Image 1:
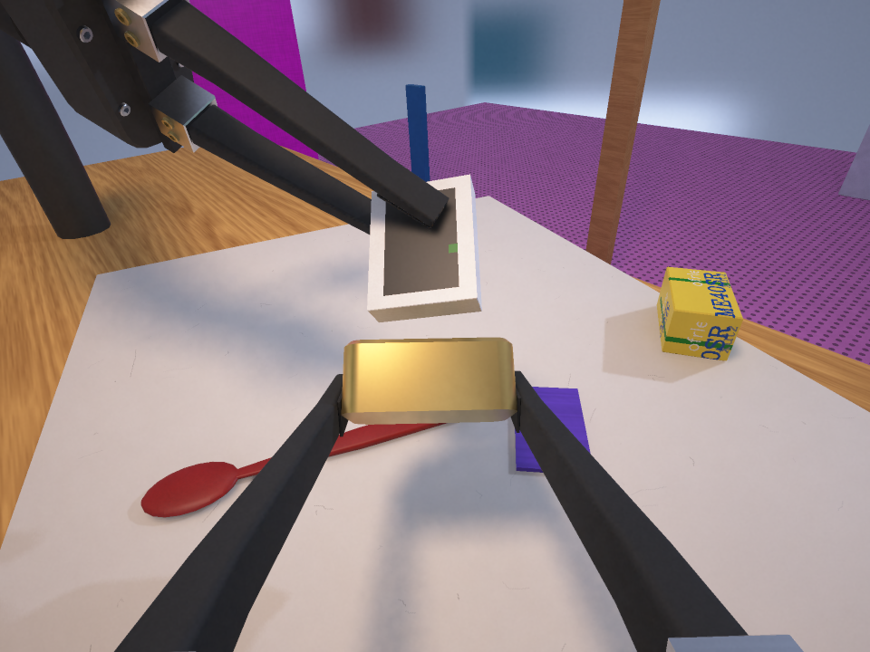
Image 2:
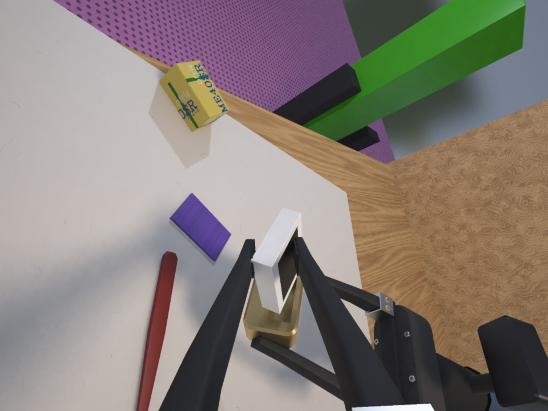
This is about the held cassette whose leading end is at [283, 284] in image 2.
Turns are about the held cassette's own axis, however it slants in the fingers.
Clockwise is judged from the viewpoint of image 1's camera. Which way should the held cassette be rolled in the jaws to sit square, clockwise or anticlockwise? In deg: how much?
27.0 degrees clockwise

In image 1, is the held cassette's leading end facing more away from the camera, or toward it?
toward

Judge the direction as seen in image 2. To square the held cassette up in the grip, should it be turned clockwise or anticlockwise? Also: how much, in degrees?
27.0 degrees anticlockwise

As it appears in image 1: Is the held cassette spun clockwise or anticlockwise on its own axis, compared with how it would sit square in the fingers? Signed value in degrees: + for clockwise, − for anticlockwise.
-27.0

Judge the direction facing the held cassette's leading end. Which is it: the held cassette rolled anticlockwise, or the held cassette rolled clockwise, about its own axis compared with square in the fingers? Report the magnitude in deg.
27.0 degrees anticlockwise
